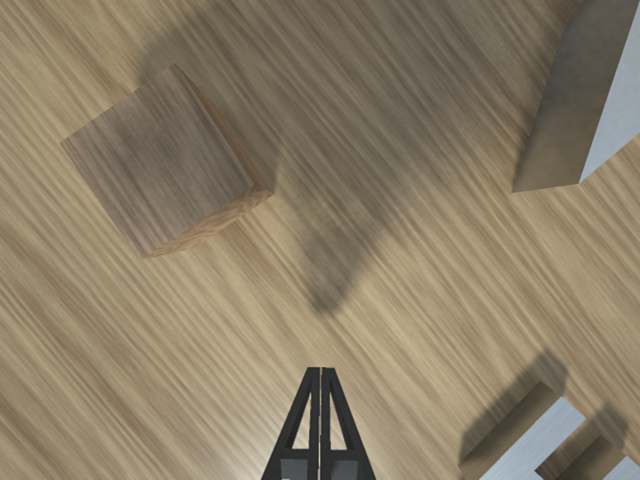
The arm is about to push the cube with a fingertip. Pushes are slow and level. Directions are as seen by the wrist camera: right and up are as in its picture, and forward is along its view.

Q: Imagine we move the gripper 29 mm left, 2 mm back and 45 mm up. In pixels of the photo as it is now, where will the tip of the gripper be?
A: (210, 204)

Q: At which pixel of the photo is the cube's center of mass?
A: (185, 172)

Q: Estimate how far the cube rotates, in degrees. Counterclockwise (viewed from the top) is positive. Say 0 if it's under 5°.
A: 0
